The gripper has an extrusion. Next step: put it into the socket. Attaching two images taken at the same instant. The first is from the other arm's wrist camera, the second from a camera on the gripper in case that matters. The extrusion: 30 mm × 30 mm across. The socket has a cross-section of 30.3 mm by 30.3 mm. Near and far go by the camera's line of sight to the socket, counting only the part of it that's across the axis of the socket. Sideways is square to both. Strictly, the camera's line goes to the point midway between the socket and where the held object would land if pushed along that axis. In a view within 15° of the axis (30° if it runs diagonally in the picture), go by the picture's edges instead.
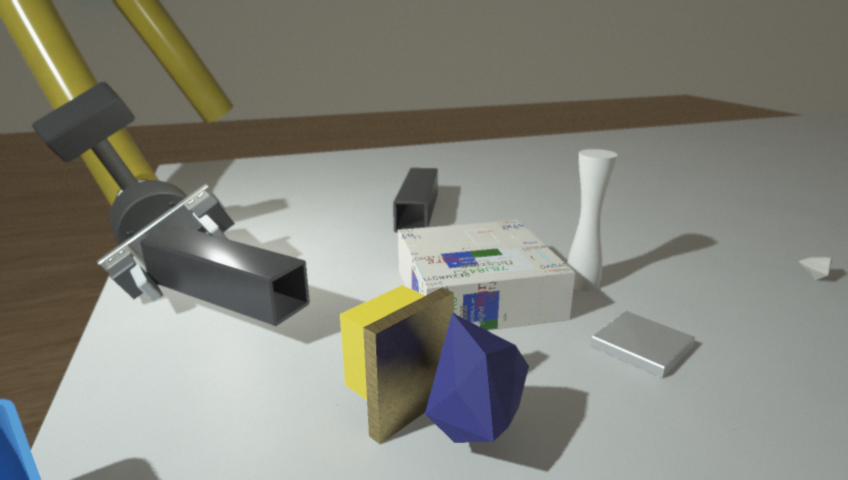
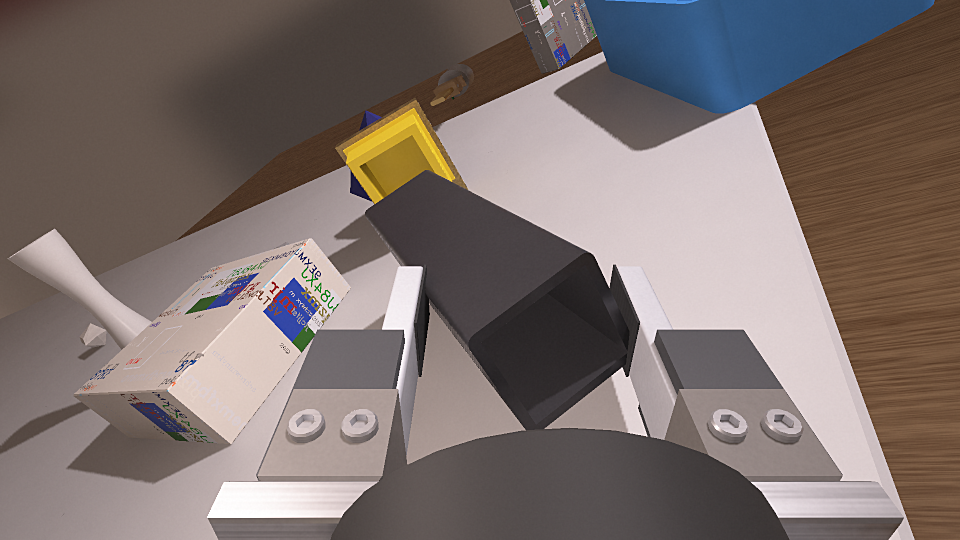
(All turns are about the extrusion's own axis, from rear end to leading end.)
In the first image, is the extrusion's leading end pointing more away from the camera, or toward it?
Toward

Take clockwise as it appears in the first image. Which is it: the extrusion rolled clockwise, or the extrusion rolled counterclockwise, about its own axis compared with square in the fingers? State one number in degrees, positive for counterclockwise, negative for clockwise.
-30.0
